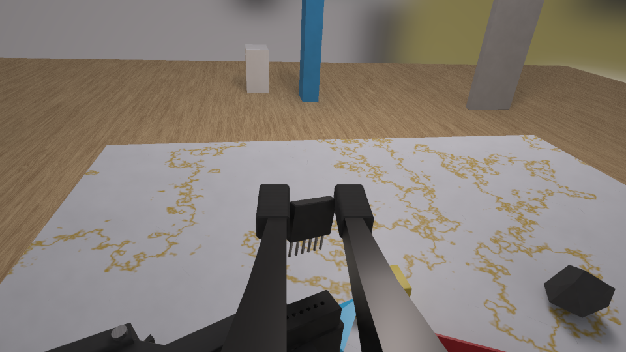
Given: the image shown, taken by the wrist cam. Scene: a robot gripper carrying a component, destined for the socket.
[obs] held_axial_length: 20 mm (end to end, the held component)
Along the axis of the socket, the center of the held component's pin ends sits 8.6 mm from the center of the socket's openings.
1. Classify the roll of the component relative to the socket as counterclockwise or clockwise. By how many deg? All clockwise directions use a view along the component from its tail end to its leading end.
Counterclockwise, 4°
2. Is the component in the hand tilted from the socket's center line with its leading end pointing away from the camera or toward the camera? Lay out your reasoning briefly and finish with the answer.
Leading end at [305, 252]
10 mm back along its center line: [309, 226]
If it were straight, that would be at [307, 228]
The difference has a component of 2.3 px away from the camera
At about 1.79 px/mm, that's 2.3 / 1.79 = 1.3 mm
Its tail end leans asin(1.3 / 10) = 7° that way, so its leading end points toward the camera
So: Toward
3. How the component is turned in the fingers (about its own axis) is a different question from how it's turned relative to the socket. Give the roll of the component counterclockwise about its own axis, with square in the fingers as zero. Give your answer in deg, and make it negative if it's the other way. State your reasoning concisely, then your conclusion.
Across its leading end, its midline runs from [288, 256] to [320, 248]
Square in the fingers, that would run from [285, 250] to [324, 254]
So it's rolled about 31° counterclockwise
So: +31
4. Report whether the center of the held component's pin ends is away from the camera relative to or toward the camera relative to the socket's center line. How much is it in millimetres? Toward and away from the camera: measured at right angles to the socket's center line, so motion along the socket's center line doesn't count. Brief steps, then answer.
Leading end at [305, 252], socket at [305, 310]
Gap along the axis ≈ 8.6 mm
Pushed straight in, it lands at [303, 271]
Its miss has a component of 38.0 px away from the camera
Scale that way ≈ 2.24 px/mm
Offset = 38.0 / 2.24 = 17.0 mm
So: Away, 17.0 mm
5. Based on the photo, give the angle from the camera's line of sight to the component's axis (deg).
58°
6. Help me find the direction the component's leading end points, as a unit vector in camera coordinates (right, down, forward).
[-0.15, 0.93, 0.35]
